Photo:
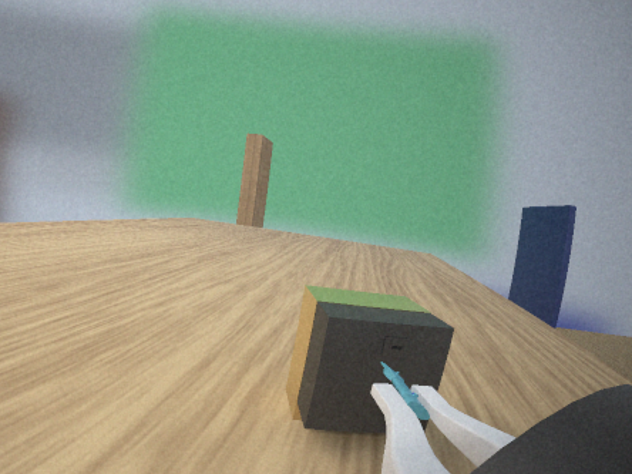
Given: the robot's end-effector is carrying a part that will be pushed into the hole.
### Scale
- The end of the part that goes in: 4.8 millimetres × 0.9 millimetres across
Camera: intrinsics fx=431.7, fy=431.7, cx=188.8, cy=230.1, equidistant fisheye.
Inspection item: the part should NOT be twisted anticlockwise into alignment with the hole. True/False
False
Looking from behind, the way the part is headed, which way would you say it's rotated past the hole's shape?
Clockwise.
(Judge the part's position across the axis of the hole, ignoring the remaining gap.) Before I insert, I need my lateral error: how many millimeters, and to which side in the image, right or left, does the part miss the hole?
8.4 mm, left
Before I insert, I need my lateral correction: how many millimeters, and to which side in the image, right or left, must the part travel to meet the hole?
8.4 mm, right
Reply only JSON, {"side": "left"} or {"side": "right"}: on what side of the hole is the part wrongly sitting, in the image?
{"side": "left"}
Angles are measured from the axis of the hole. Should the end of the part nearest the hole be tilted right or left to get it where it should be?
left
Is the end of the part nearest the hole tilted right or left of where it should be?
right
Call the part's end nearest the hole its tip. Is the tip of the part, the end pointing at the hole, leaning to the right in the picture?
Yes
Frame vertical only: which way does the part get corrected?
Toward the top
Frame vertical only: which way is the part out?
Toward the bottom
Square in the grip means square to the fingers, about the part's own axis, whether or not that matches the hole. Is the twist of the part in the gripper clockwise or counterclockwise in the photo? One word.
clockwise
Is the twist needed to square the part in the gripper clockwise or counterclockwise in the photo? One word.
counterclockwise
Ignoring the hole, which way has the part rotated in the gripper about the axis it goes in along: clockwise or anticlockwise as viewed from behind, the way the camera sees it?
clockwise
